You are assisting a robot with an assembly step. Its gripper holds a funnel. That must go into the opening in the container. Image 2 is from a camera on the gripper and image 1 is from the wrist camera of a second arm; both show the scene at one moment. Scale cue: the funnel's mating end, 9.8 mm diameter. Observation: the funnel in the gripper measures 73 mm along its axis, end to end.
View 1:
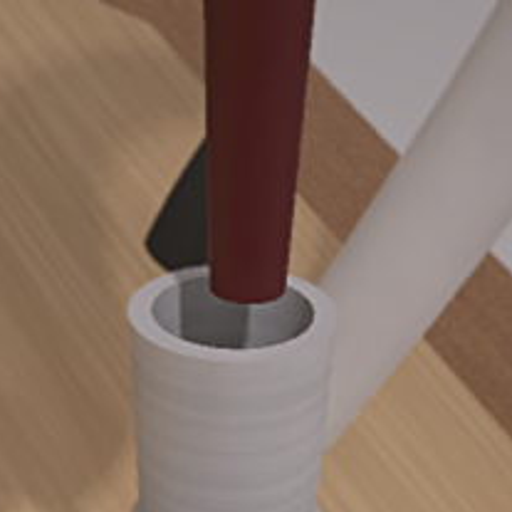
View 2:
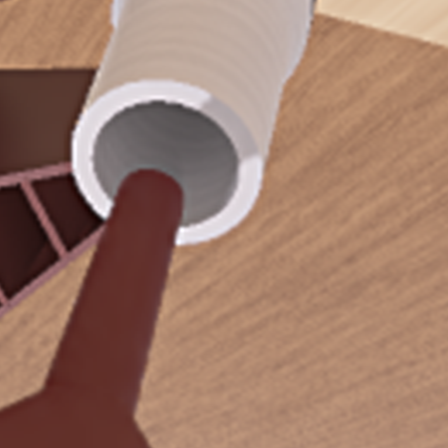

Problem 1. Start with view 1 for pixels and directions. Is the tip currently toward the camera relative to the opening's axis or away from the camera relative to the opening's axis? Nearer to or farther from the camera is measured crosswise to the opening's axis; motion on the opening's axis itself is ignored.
Toward

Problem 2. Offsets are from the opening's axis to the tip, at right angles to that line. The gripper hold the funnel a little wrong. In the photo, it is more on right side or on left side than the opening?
Right side
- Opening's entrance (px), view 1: (233, 309)
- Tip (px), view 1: (247, 287)
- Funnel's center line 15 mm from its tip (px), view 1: (254, 125)
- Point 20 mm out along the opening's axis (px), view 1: (239, 97)
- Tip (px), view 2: (151, 197)
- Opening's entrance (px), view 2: (165, 167)
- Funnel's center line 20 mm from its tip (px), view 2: (114, 317)
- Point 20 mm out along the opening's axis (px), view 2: (129, 284)
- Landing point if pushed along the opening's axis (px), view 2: (156, 180)
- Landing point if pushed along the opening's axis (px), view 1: (246, 317)

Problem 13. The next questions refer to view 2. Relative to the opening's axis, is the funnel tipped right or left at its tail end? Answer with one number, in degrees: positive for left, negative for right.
0
